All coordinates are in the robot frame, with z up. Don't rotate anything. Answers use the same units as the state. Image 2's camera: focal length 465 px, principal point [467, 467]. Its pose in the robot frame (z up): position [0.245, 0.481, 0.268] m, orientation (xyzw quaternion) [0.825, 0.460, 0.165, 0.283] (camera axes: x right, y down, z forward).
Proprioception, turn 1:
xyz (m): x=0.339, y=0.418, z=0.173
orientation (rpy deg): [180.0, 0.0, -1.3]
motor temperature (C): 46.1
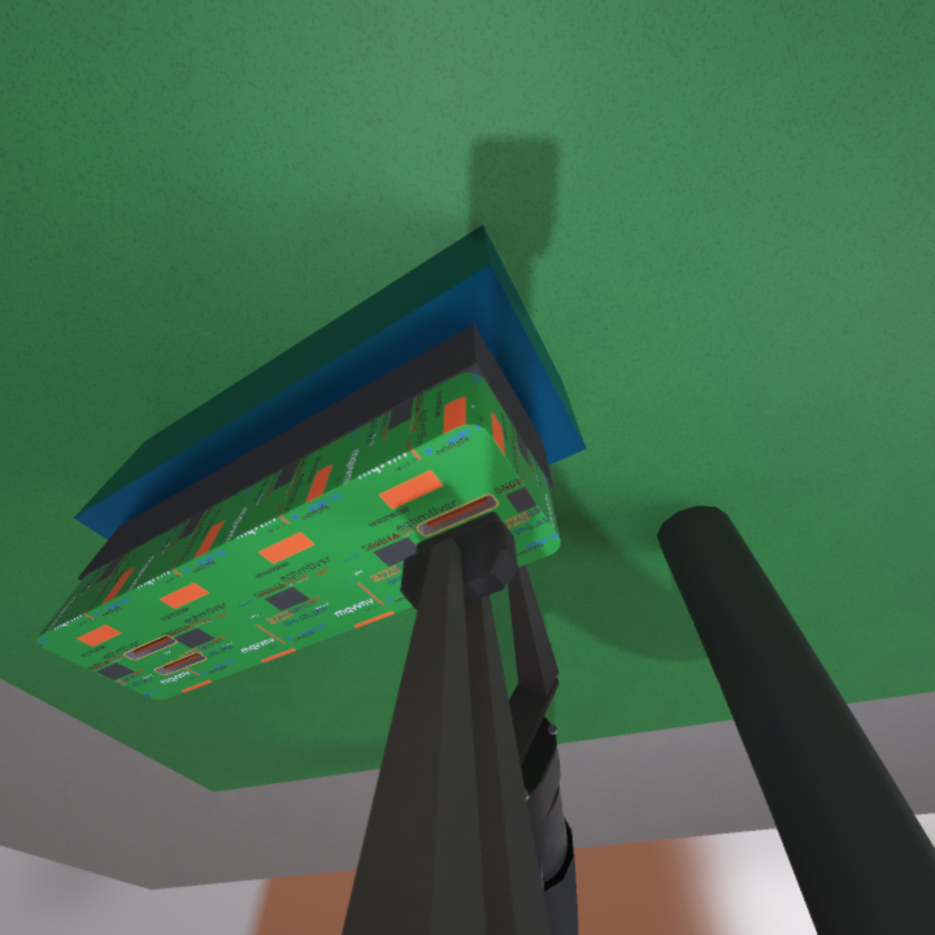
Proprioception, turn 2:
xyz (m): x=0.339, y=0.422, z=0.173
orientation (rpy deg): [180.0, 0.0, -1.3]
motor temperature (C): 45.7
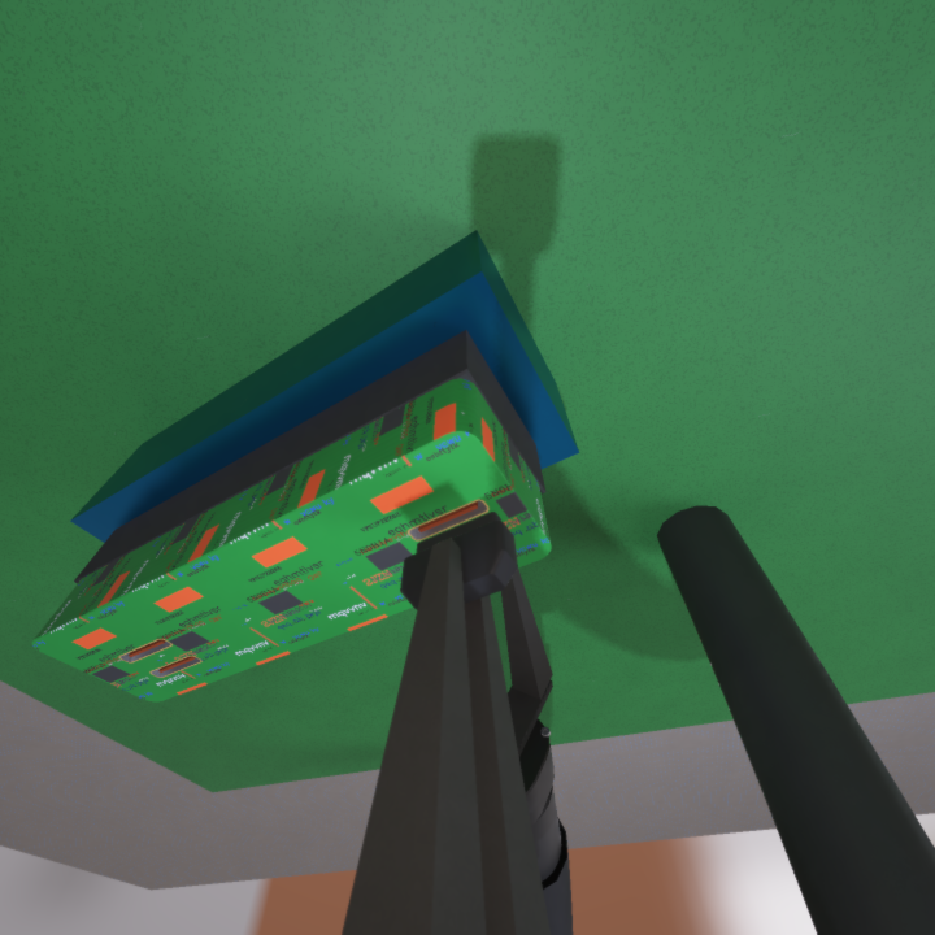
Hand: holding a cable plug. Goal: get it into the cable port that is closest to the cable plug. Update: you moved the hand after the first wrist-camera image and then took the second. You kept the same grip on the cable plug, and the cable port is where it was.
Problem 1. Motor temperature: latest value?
45.7 C
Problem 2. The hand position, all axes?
x=0.339, y=0.422, z=0.173
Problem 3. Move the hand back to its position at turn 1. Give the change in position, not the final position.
x=0.000, y=-0.004, z=0.000
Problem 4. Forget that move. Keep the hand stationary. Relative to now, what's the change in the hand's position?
x=0.000, y=0.000, z=0.000
